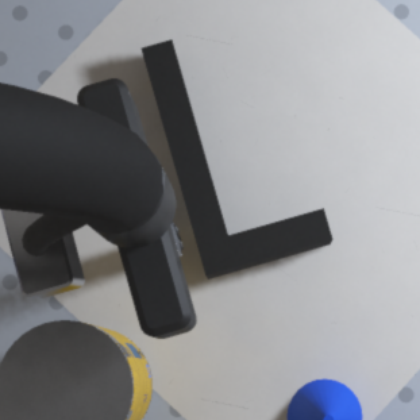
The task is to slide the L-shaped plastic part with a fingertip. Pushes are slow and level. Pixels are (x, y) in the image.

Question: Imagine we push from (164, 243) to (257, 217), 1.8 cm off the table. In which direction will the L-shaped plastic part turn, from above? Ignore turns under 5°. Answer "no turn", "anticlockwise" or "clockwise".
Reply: anticlockwise
